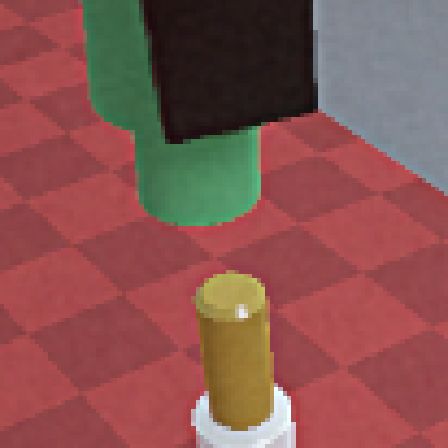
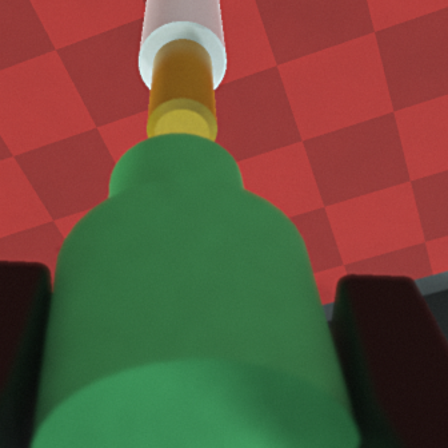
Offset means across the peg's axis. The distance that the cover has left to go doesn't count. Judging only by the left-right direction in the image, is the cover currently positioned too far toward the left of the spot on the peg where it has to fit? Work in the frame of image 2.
Yes
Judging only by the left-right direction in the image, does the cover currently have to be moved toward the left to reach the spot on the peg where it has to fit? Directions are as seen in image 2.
No
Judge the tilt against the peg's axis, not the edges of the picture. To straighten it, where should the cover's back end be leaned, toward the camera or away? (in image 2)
It should be leaned toward the camera.
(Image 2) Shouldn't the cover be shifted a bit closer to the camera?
No
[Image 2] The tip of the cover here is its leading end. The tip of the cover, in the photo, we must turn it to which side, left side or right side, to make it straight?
right
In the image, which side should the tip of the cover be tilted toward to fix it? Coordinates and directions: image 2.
Right
